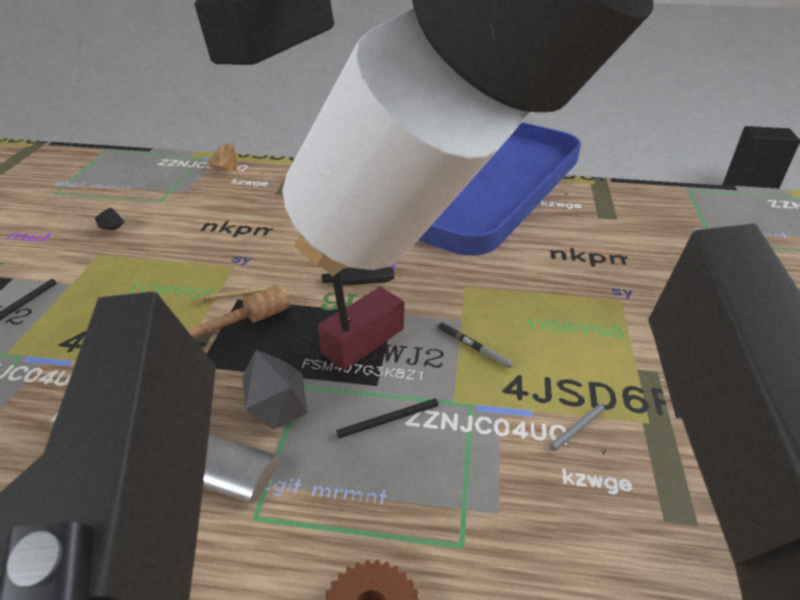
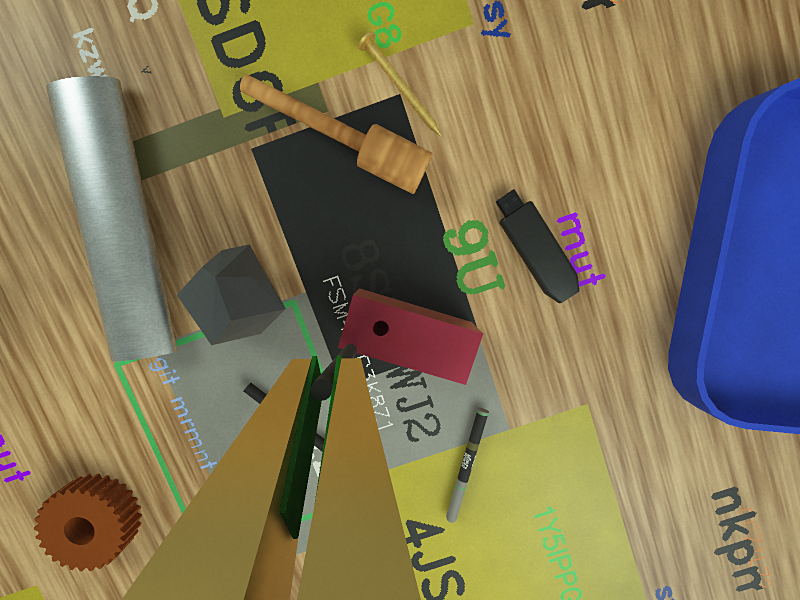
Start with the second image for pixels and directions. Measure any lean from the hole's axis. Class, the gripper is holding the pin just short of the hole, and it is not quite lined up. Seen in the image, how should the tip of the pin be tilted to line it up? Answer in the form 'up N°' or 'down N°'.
up 6°

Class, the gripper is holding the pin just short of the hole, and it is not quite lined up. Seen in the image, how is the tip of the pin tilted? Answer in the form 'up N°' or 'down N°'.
down 6°

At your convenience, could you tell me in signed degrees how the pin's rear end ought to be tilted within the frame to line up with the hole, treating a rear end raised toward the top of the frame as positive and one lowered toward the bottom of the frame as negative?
-6°

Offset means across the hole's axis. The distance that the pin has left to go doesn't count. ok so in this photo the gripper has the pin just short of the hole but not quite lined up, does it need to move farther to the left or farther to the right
farther to the right

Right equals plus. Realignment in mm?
9.7 mm

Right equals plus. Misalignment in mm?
-9.7 mm

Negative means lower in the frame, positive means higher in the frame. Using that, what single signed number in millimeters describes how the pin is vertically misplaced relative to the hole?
-6.3 mm

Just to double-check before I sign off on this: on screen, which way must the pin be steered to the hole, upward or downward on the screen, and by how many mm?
Upward, 6.3 mm
